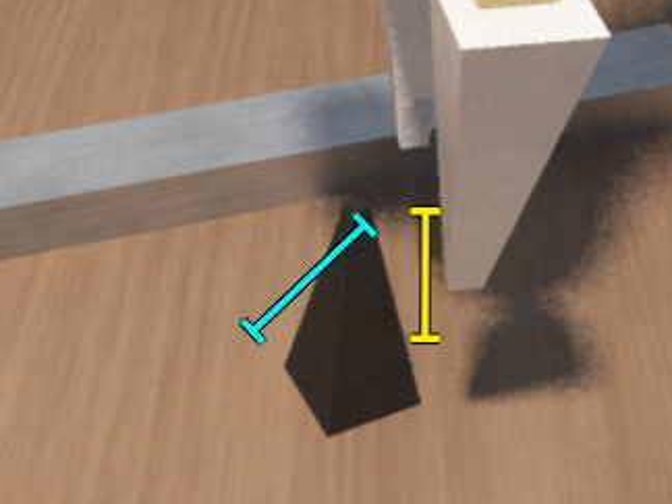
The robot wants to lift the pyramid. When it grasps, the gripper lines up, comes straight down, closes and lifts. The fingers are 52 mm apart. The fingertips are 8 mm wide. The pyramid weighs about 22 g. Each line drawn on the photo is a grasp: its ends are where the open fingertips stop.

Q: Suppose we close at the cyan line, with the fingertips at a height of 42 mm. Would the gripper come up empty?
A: Yes
